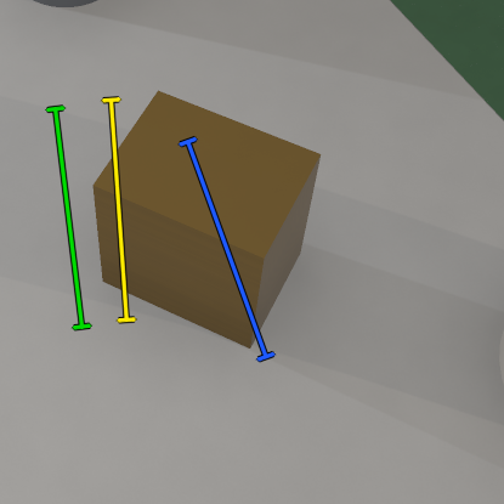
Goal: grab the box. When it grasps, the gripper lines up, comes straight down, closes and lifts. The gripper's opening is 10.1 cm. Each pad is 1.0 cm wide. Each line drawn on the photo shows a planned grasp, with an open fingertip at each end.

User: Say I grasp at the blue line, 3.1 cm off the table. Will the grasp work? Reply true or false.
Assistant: true
